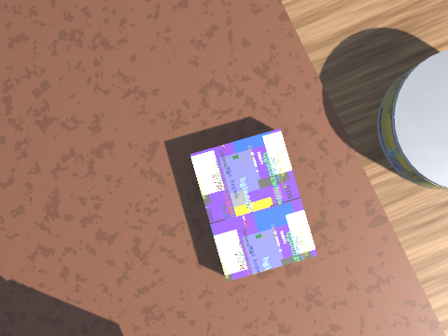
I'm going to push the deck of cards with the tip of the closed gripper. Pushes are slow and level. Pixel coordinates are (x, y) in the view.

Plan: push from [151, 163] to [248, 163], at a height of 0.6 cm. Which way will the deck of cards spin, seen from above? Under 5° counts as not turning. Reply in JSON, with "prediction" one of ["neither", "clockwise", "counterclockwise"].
{"prediction": "clockwise"}
